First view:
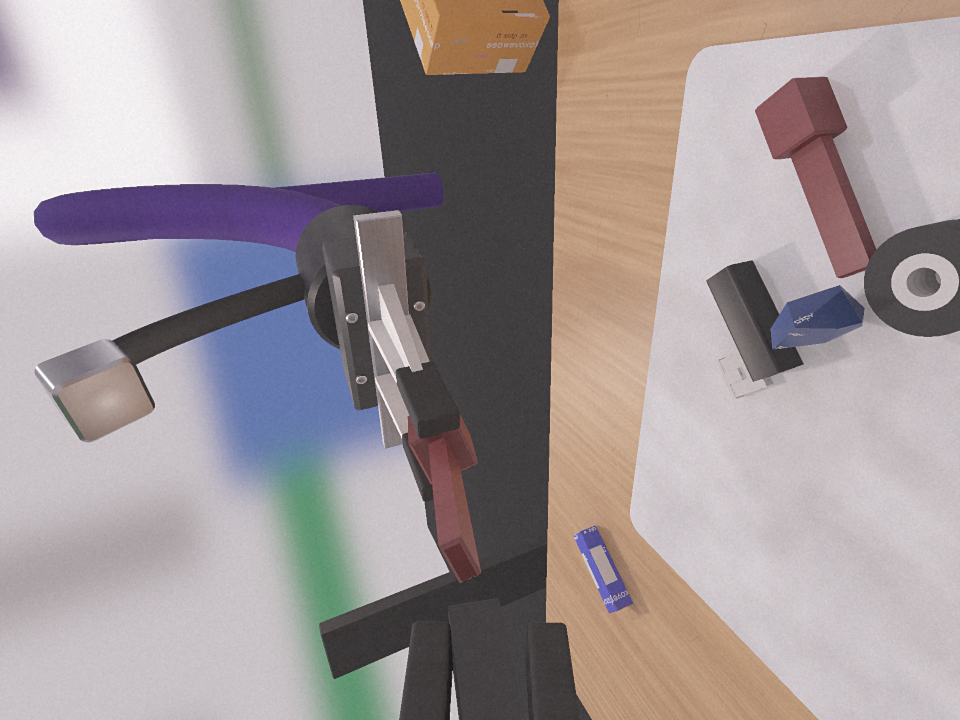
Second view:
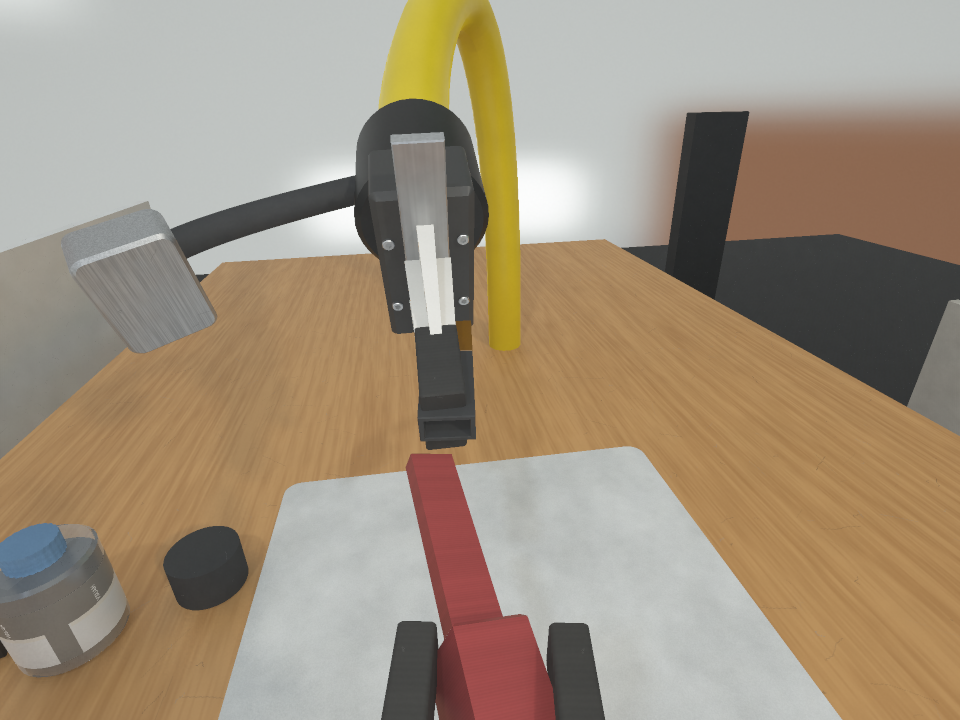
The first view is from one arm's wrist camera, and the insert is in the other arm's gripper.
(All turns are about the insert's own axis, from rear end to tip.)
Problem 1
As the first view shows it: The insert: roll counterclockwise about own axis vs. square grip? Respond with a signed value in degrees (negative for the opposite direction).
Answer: 22
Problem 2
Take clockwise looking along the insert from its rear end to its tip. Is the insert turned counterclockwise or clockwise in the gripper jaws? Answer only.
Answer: clockwise
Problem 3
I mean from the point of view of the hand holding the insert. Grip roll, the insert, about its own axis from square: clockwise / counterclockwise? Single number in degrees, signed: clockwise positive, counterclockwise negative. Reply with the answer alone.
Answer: 22
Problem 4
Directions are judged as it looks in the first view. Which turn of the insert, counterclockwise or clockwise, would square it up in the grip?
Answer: clockwise
